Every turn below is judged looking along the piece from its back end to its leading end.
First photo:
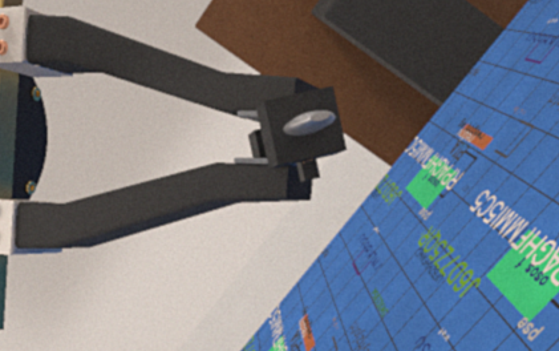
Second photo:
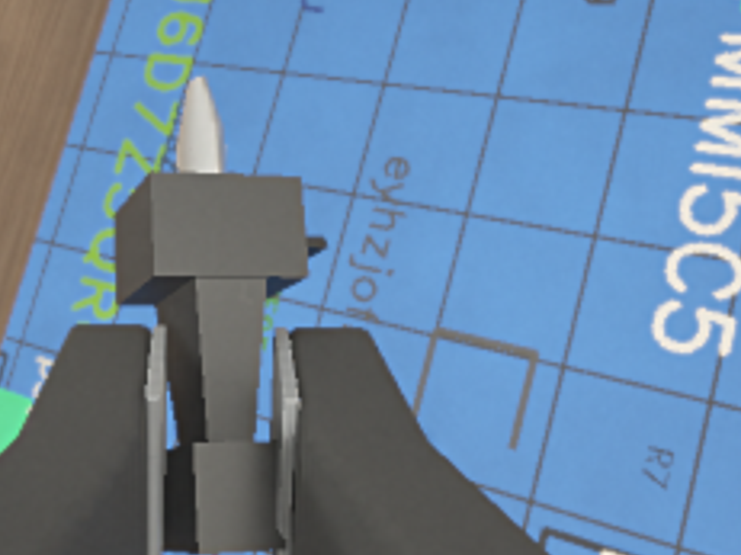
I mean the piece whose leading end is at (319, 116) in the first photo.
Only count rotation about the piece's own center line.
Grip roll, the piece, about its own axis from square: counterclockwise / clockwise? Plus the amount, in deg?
16 degrees clockwise

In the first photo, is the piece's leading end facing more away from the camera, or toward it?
Toward

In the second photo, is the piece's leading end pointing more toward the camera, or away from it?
Away

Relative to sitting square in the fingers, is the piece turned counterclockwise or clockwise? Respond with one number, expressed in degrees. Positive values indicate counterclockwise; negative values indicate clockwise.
-16
